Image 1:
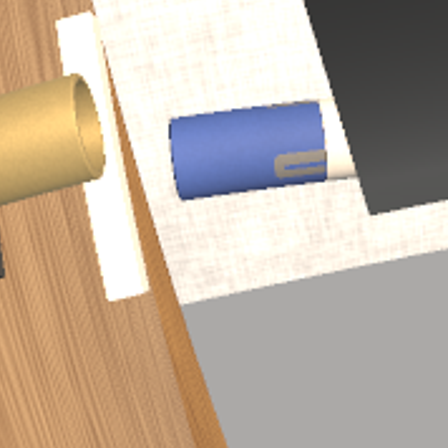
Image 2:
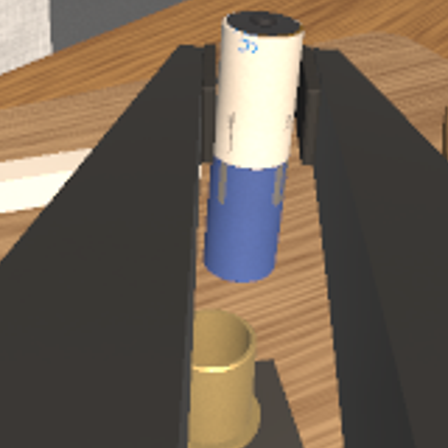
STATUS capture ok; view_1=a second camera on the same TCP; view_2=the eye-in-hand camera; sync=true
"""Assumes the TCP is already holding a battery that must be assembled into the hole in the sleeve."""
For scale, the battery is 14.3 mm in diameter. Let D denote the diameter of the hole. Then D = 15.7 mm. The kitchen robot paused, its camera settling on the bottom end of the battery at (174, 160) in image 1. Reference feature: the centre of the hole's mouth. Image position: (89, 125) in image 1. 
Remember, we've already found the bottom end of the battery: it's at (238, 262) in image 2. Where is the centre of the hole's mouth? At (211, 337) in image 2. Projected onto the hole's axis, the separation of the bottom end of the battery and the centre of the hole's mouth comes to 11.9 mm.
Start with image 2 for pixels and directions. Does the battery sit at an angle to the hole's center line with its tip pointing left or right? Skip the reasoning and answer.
left
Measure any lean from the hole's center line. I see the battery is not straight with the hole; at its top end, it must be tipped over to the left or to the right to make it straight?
It must be tipped to the left.
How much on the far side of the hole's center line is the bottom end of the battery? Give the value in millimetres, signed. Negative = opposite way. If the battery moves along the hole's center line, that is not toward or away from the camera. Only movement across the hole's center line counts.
9.5
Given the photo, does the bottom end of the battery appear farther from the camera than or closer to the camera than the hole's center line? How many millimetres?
farther, 9.5 mm
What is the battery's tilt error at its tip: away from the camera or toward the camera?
The tip is off by 4° toward the camera.
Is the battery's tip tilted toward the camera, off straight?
Yes.
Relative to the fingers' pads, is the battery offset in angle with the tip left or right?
left
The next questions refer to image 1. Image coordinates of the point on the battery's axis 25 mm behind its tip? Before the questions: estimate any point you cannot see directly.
(320, 140)
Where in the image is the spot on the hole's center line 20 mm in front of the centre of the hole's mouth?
(208, 96)
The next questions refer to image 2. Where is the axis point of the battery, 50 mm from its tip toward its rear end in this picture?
(263, 22)
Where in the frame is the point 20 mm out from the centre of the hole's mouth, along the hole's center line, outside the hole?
(213, 259)
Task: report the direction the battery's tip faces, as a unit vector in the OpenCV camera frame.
[-0.06, 0.93, 0.35]
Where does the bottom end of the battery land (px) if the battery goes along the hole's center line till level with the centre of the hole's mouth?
(236, 307)
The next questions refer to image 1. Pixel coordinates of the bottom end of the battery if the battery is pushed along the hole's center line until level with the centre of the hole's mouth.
(108, 176)
